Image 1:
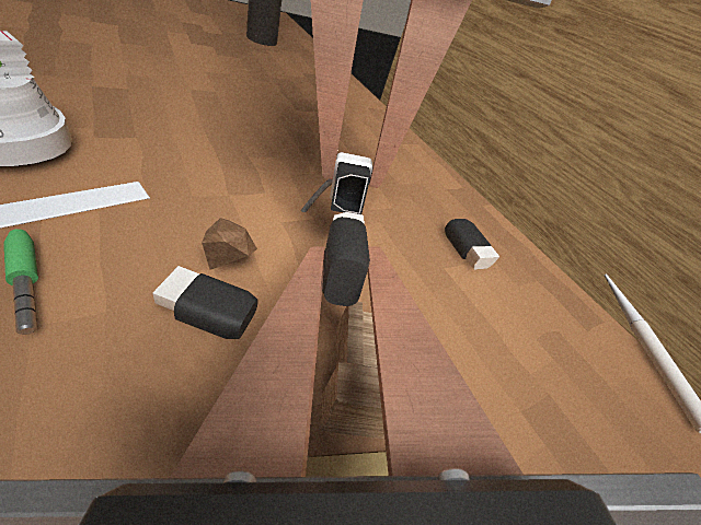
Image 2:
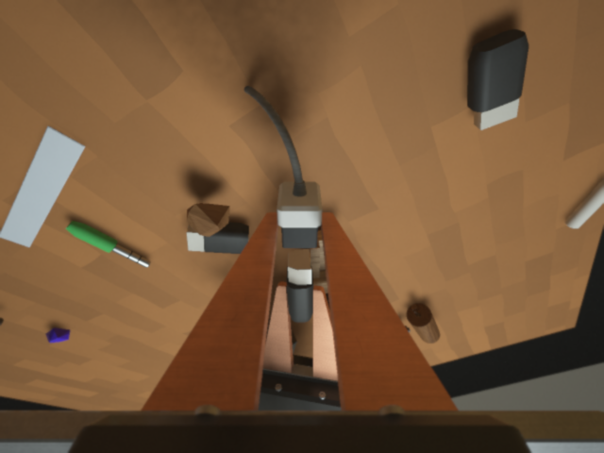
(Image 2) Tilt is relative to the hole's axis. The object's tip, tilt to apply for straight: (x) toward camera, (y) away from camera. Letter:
x
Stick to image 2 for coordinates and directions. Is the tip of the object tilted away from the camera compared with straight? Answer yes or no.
yes
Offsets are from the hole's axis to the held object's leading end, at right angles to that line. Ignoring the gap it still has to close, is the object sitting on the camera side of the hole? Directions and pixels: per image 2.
No
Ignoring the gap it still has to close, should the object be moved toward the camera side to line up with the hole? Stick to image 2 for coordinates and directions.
Yes
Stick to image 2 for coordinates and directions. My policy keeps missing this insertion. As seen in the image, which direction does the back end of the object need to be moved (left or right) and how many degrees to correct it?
Left, 2 degrees
